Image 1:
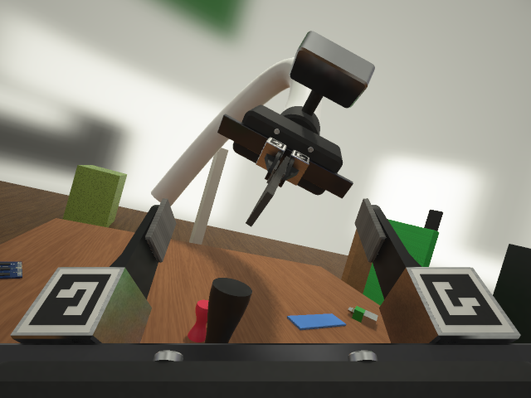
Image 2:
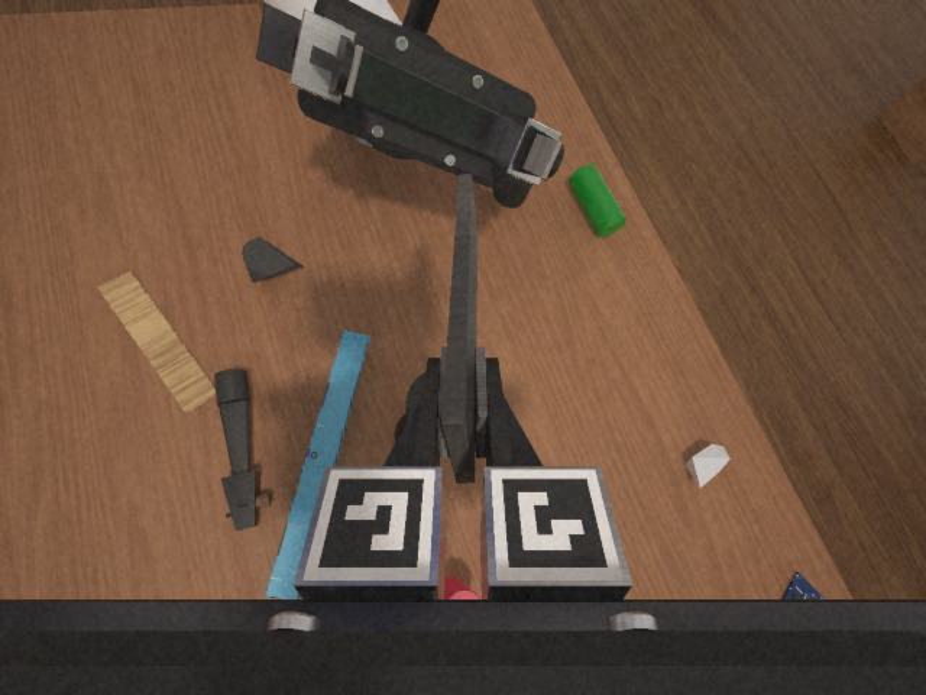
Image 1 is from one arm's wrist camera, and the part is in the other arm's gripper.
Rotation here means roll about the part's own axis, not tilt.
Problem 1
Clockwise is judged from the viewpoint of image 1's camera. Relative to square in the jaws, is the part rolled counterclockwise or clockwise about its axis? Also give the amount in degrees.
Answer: 5.8 degrees clockwise
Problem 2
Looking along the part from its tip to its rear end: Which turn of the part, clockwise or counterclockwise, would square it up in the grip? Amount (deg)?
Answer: 5.8 degrees counterclockwise
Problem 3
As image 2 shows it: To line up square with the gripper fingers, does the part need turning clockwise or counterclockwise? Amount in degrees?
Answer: 5.8 degrees clockwise
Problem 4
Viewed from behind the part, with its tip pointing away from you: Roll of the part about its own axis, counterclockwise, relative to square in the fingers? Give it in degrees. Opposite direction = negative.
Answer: 5.8
